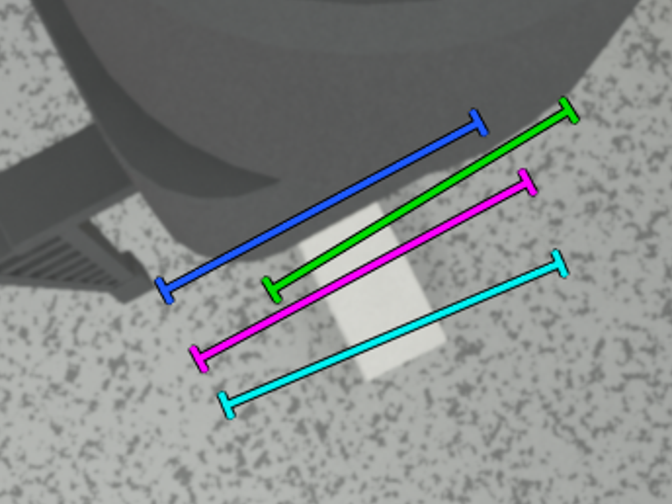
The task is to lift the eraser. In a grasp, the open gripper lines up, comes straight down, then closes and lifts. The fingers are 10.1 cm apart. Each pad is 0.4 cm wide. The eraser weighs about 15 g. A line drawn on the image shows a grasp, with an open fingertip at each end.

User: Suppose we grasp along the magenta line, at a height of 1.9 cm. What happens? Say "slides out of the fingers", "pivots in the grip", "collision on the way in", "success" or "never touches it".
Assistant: never touches it
